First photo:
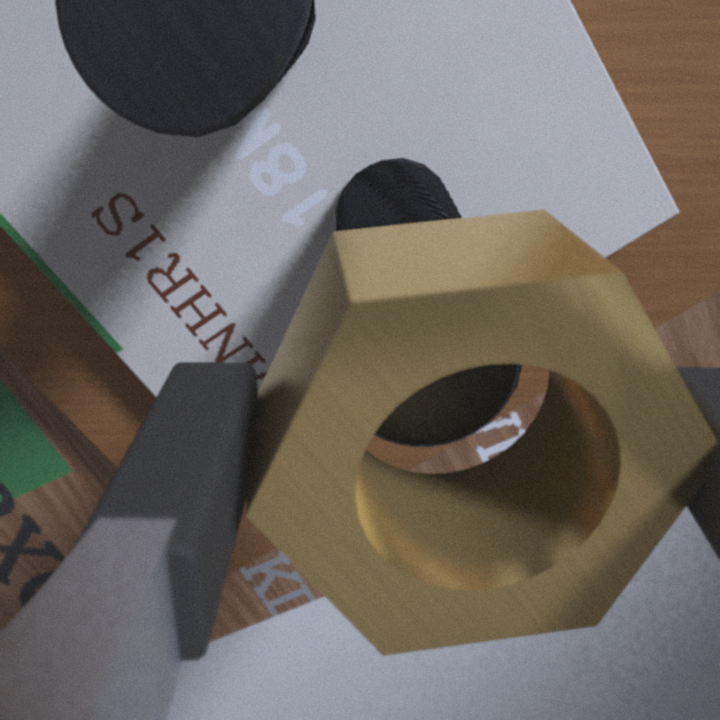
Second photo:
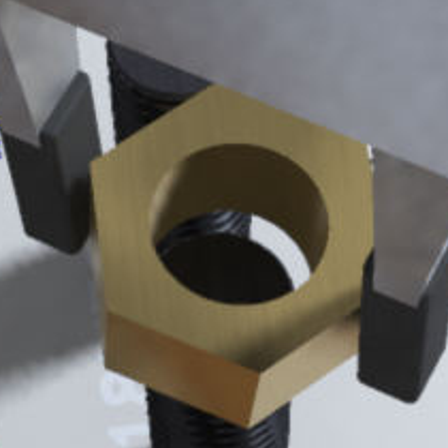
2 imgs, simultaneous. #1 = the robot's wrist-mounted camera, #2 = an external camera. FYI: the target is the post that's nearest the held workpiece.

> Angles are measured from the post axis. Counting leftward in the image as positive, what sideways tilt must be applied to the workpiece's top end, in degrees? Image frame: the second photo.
4°
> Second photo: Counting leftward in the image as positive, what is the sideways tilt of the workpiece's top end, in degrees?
-4°
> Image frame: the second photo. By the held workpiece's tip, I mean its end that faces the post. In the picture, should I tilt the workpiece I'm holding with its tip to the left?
No
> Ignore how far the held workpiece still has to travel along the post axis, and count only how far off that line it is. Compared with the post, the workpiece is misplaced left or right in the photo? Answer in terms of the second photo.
Right
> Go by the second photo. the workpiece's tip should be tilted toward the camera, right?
yes
